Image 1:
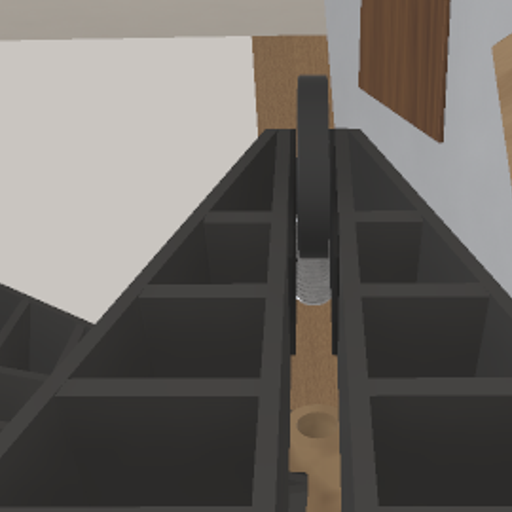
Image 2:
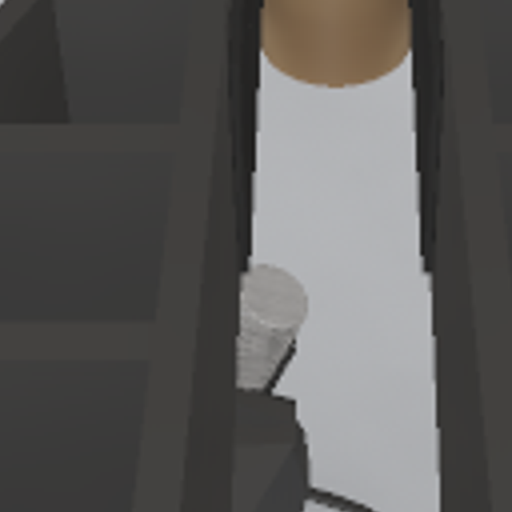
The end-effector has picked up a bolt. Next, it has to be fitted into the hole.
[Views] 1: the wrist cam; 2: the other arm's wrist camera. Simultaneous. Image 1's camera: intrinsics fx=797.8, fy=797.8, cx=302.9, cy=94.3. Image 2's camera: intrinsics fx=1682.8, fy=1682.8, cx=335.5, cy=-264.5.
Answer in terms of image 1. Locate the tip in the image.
(313, 290)
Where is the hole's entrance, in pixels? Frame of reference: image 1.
(317, 424)
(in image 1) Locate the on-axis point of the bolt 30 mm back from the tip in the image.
(312, 120)
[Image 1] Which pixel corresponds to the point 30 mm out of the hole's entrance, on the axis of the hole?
(314, 243)
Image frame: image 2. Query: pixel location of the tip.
(273, 294)
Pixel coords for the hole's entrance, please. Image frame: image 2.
(336, 35)
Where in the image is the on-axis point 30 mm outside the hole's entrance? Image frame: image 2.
(336, 335)
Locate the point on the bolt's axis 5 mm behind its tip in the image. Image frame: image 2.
(250, 336)
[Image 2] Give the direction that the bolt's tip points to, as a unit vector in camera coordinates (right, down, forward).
[0.38, -0.80, -0.46]
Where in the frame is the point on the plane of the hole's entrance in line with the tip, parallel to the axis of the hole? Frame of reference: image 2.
(267, 38)
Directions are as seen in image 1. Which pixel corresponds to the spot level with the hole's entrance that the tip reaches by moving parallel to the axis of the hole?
(316, 445)
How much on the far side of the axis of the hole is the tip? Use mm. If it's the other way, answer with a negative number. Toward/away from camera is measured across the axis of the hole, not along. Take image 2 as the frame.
0
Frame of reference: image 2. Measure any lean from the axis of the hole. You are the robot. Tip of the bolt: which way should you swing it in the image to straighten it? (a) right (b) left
b
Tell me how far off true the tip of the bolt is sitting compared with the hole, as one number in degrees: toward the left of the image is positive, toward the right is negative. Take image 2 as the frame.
-22°
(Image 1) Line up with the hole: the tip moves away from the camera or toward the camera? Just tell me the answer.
Away
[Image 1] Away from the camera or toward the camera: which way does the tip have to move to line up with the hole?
Away
